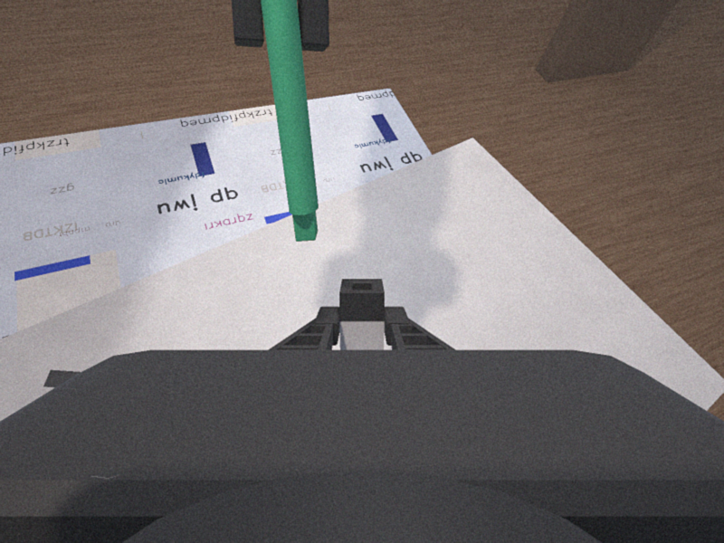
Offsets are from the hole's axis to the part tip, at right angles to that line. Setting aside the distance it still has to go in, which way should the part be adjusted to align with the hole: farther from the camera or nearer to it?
Farther
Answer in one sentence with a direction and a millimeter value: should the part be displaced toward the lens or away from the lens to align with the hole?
It should be displaced 8.9 mm away from the lens.
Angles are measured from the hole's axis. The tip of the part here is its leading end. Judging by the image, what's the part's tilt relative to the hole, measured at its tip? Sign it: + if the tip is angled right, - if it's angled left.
4°
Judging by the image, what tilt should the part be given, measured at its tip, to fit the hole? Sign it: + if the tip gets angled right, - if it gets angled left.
-4°
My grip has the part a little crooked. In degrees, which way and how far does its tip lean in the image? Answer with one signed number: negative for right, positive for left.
-4°
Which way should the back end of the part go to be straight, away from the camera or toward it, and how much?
Away from the camera, 7 degrees.
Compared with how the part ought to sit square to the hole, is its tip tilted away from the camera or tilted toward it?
Away from the camera
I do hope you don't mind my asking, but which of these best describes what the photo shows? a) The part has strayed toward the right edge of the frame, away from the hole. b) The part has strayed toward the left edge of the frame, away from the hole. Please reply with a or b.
b
